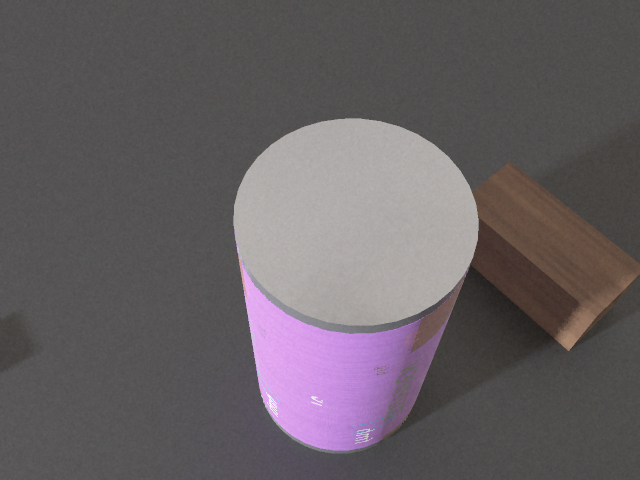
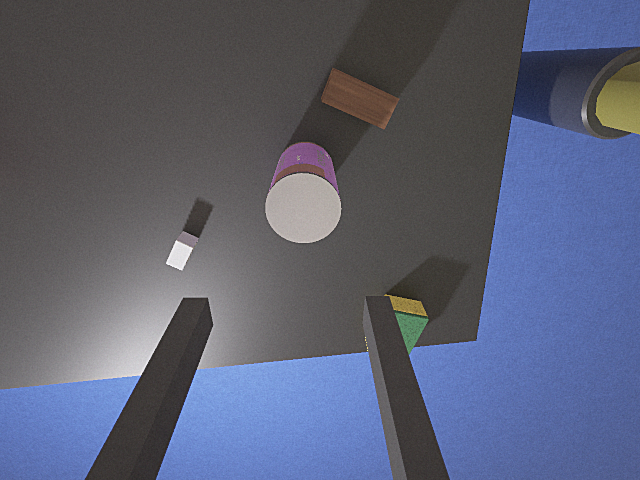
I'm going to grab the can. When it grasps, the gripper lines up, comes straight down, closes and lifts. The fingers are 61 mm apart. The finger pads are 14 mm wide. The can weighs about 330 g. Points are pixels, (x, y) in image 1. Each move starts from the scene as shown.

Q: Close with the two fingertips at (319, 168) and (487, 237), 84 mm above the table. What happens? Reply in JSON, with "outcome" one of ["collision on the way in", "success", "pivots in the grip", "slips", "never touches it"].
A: {"outcome": "slips"}

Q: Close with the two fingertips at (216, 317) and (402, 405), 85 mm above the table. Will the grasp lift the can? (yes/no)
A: no
